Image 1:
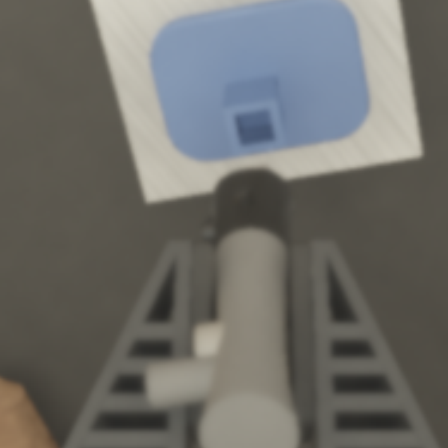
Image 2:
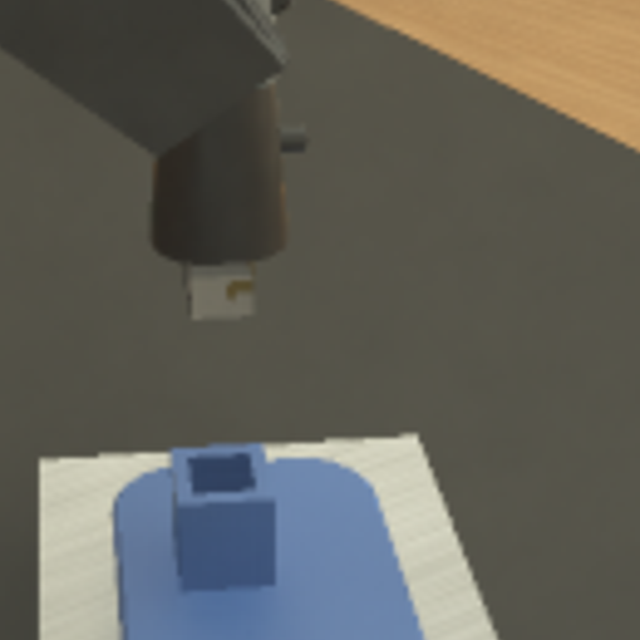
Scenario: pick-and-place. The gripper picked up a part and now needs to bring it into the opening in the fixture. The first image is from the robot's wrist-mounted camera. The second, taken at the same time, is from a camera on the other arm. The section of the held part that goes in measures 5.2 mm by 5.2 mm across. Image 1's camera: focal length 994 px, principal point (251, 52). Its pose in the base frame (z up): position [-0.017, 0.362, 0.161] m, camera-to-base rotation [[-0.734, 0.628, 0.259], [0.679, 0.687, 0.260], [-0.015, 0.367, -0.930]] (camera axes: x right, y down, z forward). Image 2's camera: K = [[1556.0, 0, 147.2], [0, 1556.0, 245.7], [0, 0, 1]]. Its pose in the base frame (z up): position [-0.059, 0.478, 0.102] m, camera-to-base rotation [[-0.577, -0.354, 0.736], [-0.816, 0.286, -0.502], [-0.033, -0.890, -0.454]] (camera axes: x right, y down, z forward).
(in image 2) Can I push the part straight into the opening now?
Yes. It's lined up and straight, so guide it straight in.

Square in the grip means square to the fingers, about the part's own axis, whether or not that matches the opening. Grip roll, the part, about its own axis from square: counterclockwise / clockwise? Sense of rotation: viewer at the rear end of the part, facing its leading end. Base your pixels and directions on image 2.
Counterclockwise
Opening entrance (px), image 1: (254, 127)
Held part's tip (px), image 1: (253, 181)
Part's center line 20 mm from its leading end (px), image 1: (251, 262)
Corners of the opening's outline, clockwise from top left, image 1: (233, 114), (269, 108), (275, 140), (240, 146)
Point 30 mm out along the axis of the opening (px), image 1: (252, 231)
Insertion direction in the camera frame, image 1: [0.01, -0.37, 0.93]
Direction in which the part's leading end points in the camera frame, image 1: [0.01, -0.37, 0.93]
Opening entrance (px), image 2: (221, 473)
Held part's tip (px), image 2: (219, 302)
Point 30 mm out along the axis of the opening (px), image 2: (217, 159)
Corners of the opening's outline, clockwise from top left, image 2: (187, 457), (249, 453), (257, 490), (192, 494)
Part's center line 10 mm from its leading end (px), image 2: (218, 193)
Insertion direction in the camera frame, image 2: [0.03, 0.89, 0.45]
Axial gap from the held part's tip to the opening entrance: 17.1 mm
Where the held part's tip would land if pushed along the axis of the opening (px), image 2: (222, 473)
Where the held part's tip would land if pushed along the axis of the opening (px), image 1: (254, 127)
